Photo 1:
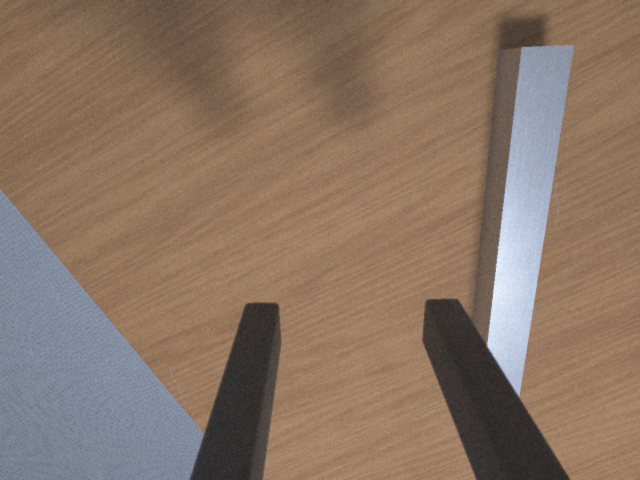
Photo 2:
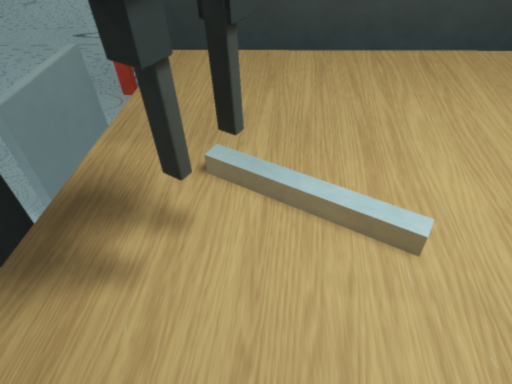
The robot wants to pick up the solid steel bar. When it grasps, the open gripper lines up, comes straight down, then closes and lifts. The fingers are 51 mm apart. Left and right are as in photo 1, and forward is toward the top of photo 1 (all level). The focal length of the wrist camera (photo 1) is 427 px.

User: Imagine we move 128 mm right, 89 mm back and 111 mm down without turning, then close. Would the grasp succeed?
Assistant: No

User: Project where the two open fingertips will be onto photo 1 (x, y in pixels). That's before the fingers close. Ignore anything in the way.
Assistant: [487, 347] and [562, 346]

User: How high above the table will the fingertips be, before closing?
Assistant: 16 mm

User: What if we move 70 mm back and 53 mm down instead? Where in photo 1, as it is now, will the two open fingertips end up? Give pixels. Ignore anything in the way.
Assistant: [293, 382] and [388, 380]
